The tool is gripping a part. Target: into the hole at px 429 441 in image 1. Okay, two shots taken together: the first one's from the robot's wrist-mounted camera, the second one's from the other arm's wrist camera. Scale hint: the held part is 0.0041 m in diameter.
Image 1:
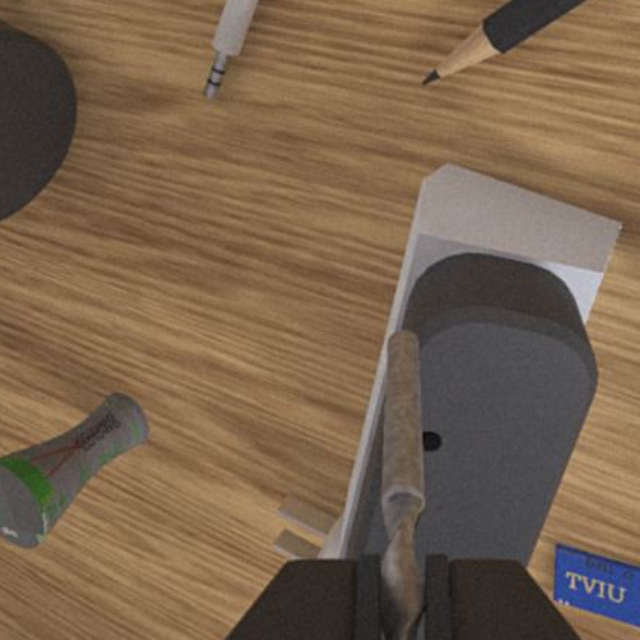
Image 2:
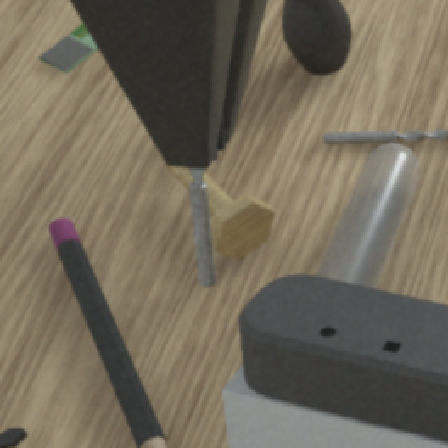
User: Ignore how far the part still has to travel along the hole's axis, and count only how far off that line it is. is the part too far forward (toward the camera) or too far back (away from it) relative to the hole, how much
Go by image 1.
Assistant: too far forward, 29 mm
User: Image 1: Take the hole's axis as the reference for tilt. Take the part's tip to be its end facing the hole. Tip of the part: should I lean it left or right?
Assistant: Right.
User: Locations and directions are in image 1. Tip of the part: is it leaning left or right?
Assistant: Left.
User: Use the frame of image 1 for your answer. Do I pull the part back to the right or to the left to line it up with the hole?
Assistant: right
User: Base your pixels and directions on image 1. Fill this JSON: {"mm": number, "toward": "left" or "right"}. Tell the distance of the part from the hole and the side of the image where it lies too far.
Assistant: {"mm": 5, "toward": "left"}
